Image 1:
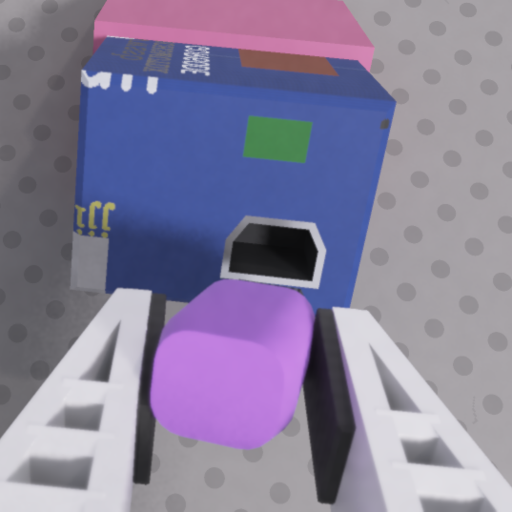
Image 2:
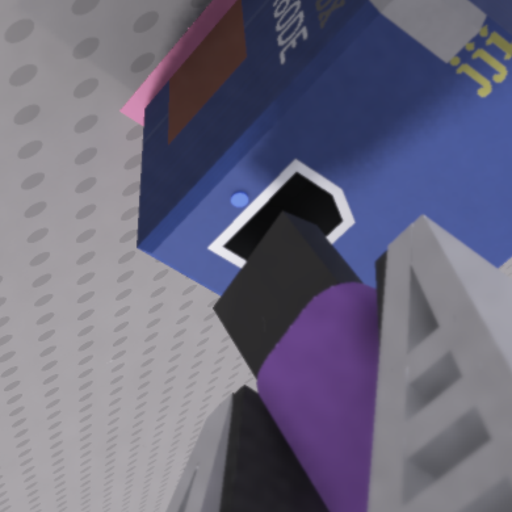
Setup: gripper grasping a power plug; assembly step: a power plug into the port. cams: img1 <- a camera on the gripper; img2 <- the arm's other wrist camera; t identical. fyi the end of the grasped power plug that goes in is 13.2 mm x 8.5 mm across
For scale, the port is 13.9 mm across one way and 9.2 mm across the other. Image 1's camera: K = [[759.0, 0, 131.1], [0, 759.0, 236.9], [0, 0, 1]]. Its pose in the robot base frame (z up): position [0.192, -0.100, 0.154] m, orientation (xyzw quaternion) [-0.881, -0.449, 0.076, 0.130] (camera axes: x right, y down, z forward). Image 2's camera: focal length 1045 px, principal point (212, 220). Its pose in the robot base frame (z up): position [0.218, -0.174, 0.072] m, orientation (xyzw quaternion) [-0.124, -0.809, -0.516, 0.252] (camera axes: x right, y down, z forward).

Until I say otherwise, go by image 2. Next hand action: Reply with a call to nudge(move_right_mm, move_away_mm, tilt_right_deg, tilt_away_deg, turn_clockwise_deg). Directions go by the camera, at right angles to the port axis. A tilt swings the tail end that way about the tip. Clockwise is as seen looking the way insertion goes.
nudge(2.0, 4.2, -21, -2, 2)
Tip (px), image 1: (266, 311)
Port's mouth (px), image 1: (274, 251)
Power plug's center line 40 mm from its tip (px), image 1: (215, 389)
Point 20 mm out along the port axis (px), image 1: (285, 312)
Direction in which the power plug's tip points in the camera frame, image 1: [0.29, -0.10, 0.95]
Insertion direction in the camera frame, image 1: [0.09, -0.40, 0.91]
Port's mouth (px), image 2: (287, 228)
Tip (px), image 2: (274, 269)
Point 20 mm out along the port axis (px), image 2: (302, 346)
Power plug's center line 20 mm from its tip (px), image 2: (364, 395)
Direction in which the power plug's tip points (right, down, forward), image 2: [-0.38, -0.55, 0.74]
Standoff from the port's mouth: 12 mm
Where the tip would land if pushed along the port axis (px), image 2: (267, 201)
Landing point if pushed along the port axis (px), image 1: (261, 274)
